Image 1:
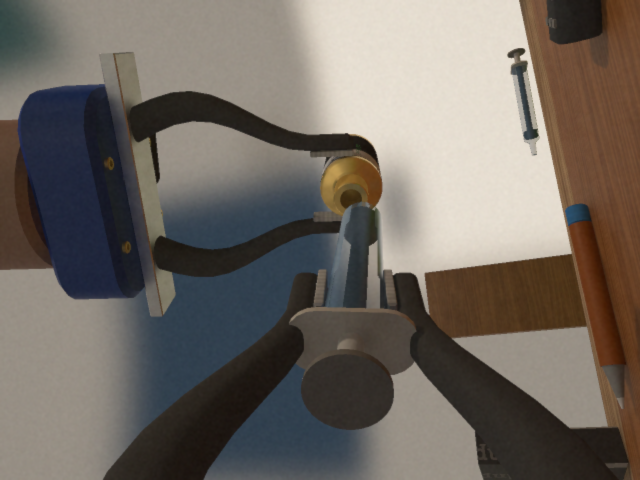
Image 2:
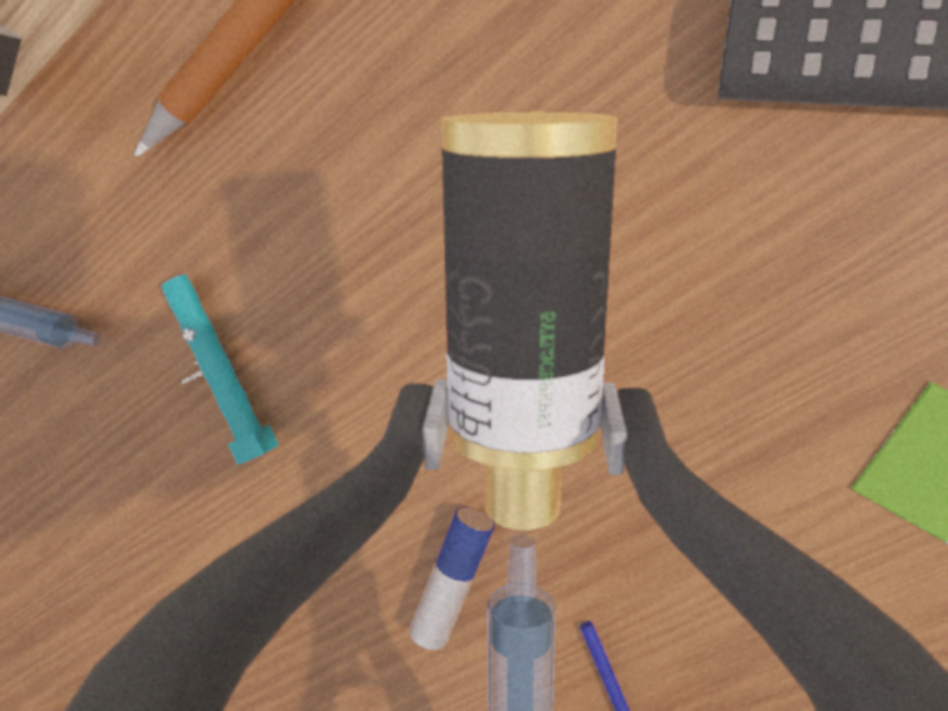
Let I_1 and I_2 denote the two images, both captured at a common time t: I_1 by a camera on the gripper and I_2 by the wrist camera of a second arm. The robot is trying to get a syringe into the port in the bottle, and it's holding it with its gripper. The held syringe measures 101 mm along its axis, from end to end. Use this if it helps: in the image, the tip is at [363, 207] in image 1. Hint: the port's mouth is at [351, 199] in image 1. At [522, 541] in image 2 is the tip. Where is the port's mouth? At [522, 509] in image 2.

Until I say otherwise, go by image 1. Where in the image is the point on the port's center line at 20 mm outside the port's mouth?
[350, 217]

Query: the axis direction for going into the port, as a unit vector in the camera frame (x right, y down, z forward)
[0.06, -0.38, 0.92]

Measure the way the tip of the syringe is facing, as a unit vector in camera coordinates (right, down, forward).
[0.11, -0.38, 0.92]

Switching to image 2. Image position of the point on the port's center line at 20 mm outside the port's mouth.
[520, 599]

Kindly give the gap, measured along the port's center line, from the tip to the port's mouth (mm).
10.0 mm

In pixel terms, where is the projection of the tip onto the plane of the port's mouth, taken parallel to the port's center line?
[523, 495]

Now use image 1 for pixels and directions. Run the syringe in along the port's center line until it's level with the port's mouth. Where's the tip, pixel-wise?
[362, 199]

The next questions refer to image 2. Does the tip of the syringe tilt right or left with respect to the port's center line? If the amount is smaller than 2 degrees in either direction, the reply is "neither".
neither

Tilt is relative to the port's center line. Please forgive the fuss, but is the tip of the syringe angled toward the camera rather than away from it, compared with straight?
No

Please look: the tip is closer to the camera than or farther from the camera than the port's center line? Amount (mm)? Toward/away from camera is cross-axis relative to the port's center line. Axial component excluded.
farther, 4.4 mm

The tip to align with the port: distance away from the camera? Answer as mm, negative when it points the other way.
-4.4

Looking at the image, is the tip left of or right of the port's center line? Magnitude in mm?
right, 0.1 mm

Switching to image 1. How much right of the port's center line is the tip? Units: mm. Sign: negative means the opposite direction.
4.4
